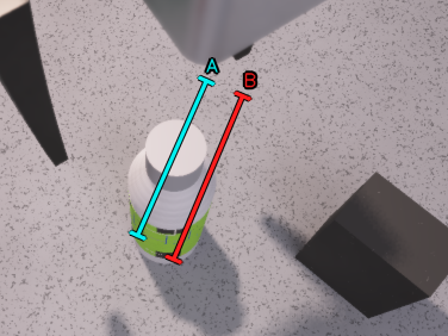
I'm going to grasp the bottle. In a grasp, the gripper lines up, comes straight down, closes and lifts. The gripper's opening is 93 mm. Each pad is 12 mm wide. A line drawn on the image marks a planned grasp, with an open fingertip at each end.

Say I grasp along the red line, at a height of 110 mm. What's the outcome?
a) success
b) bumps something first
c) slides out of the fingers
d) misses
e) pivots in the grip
c
